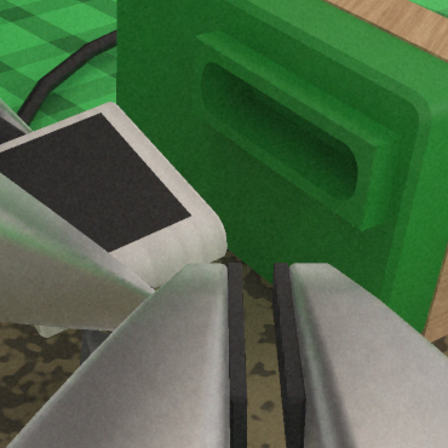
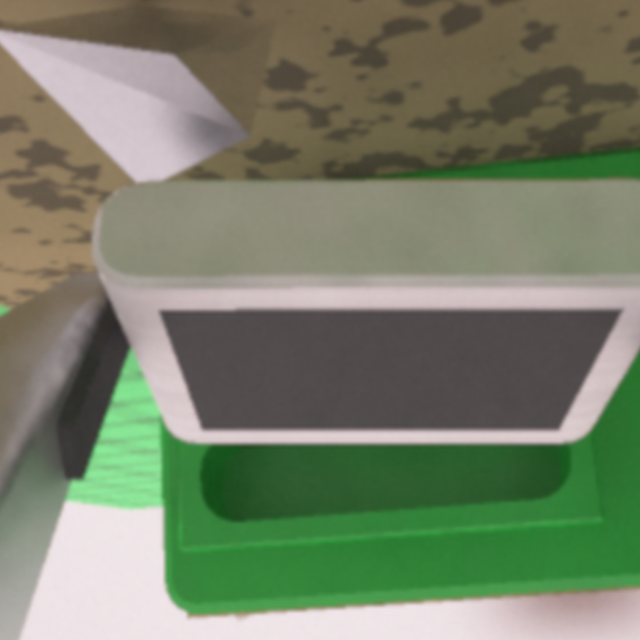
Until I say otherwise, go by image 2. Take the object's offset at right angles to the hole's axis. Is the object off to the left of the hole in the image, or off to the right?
It's off to the right.
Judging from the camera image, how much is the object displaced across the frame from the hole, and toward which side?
2 mm toward the right
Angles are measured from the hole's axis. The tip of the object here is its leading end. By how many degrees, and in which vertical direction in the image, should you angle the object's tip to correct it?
12° up
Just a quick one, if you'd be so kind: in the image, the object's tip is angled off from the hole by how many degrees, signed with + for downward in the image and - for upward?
+12°
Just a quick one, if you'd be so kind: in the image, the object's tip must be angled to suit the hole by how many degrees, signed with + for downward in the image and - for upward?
-12°
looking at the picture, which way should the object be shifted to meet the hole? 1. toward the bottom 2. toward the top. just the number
1
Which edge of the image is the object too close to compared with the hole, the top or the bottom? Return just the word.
top
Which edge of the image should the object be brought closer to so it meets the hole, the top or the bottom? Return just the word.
bottom
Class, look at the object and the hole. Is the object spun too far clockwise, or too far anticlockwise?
clockwise
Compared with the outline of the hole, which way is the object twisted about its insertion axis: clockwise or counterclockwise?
It's twisted clockwise.
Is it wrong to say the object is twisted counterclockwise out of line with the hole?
Yes
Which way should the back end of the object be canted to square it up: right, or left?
It should be canted left.
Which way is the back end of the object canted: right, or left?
It's canted right.
